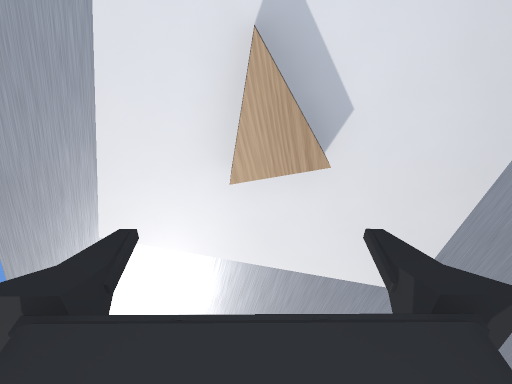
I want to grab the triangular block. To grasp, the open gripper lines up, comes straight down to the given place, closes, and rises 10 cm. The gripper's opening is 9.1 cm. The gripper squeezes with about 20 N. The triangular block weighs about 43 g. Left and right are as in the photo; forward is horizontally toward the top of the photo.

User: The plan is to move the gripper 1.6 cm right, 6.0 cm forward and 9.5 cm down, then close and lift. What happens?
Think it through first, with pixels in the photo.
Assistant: Open fingertips: (198, 39) and (360, 40)
Their height above the table: 1.2 cm
Way in: clear.
The fingers overlap it by 1.1 cm from their tips.
Width at the pads: 0.5 cm
Once gripped, the pads press on it about 20° from head-on.
Weight: about 43 g
Center of mass: (271, 128), 5.3 cm horizontally from the middle of where it's gripped
The pads can hold that.
Answer: It's held firmly, and lifts cleanly.

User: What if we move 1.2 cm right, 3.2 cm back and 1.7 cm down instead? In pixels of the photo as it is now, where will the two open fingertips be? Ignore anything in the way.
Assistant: (187, 259) and (365, 259)

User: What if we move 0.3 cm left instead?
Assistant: (130, 233) and (355, 232)

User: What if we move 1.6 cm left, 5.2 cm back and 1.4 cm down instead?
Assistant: (136, 292) and (307, 291)

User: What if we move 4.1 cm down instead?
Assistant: (164, 180) and (340, 181)
